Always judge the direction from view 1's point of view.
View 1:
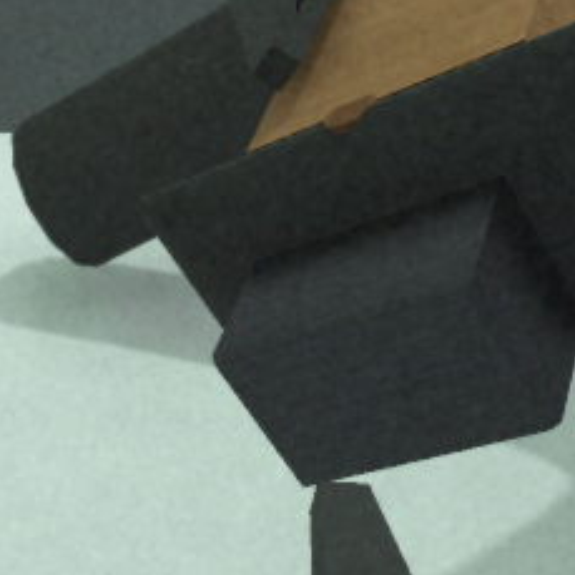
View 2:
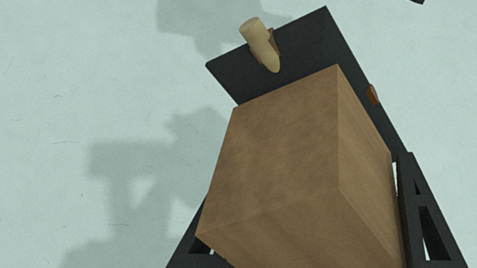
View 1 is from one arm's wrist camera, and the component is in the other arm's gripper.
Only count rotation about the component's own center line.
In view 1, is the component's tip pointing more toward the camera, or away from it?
Toward

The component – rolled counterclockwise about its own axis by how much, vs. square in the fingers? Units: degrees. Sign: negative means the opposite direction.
-29.1

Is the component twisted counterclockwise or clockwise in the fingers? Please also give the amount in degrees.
29.1° clockwise
